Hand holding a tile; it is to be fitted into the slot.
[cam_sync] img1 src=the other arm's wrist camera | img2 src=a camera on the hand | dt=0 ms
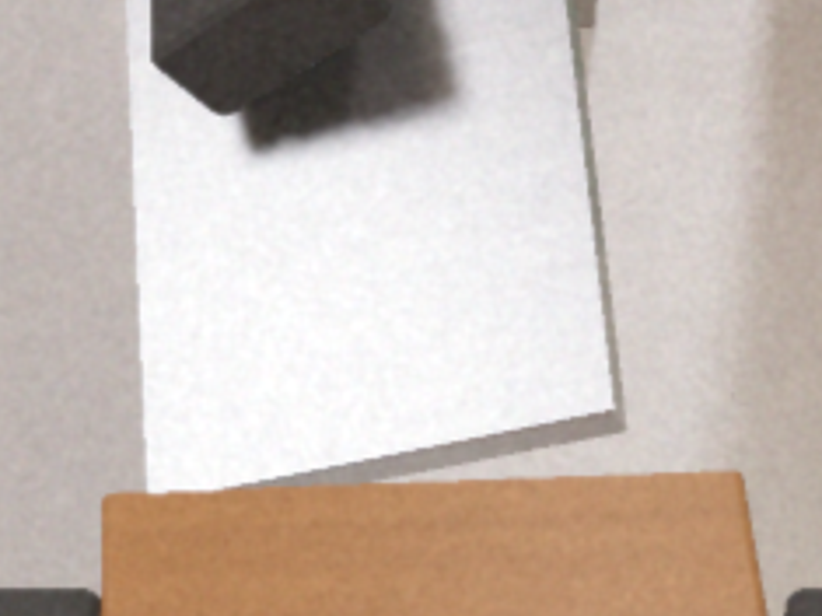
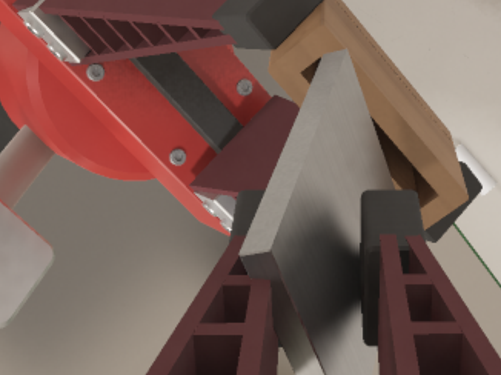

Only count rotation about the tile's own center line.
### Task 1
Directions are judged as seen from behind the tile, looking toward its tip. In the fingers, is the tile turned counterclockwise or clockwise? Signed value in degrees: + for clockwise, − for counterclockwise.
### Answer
-19

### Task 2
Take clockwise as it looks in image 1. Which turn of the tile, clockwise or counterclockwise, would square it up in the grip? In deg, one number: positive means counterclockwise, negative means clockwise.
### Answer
19

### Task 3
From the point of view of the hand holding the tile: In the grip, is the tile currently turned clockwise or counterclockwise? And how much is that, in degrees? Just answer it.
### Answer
counterclockwise, 19 degrees
